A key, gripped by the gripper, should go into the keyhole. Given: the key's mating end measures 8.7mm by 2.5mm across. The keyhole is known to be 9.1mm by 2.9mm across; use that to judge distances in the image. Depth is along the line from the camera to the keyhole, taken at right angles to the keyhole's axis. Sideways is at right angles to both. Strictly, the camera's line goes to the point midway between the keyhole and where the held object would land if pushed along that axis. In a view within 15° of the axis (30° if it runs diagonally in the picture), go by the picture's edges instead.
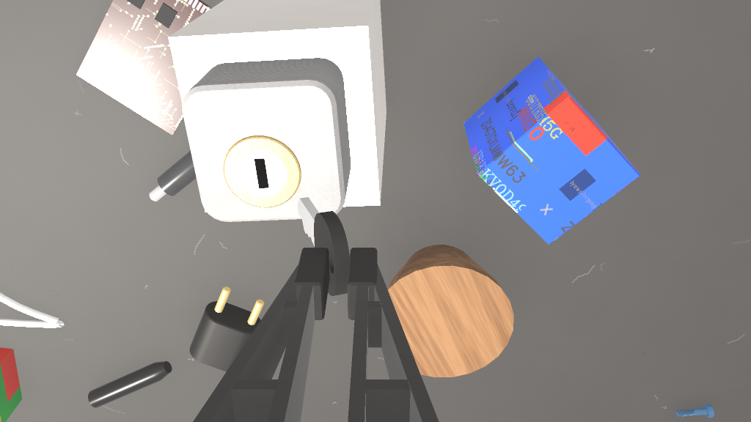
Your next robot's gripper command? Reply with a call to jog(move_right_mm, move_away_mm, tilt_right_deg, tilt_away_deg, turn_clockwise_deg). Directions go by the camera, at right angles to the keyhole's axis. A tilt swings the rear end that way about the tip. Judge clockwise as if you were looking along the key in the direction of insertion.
jog(-14.0, -3.9, -19, 12, -4)
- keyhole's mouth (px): (261, 173)
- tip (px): (302, 207)
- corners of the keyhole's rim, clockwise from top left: (254, 158), (264, 158), (268, 187), (259, 188)
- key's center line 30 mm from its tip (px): (331, 253)
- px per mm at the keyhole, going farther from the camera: 3.2
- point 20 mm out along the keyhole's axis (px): (246, 205)
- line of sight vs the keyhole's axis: 27°
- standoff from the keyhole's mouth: 3.2 mm
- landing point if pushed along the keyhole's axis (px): (303, 202)
